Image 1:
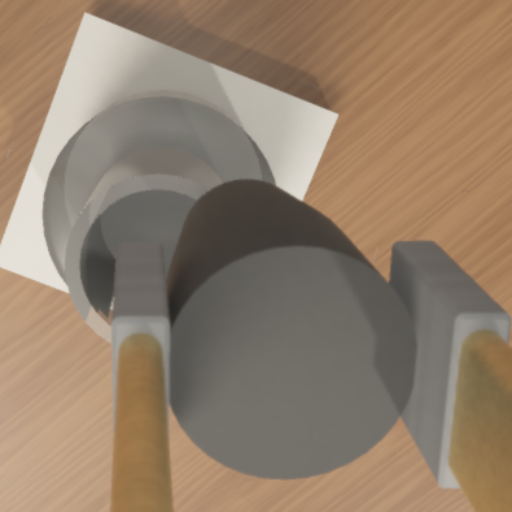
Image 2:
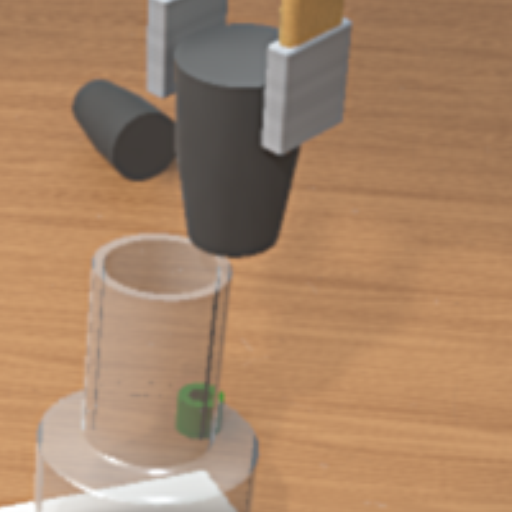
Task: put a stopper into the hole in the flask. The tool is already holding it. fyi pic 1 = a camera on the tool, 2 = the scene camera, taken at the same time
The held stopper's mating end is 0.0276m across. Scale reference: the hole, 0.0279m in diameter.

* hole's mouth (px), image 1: [157, 266]
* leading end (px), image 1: [244, 241]
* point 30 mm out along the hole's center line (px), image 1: [153, 314]
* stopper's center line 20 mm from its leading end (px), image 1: [261, 285]
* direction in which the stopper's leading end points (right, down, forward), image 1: [-0.04, -0.29, 0.96]
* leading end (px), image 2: [233, 232]
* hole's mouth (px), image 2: [161, 266]
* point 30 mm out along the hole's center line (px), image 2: [171, 151]
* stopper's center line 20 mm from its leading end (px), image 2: [237, 158]
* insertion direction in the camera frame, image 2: [0.01, 0.85, 0.53]
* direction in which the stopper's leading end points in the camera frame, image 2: [0.07, 0.79, 0.61]
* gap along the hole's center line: 12.5 mm
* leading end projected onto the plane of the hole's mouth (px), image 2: [228, 279]
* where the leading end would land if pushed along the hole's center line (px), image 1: [239, 227]

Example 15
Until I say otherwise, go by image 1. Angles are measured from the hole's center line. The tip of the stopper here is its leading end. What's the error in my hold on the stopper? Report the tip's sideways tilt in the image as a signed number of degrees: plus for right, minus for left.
-2°

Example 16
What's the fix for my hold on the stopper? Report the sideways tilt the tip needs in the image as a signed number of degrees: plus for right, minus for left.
2°

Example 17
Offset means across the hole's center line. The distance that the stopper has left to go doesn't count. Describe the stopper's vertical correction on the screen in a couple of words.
Move it down

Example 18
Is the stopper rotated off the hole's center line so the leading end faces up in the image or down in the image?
up

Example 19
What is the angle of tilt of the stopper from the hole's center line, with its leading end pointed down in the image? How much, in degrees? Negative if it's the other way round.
-7

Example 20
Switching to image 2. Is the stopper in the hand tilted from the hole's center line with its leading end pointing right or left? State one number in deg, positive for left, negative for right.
-3

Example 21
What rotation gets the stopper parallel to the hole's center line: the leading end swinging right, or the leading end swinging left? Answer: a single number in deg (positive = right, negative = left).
-3
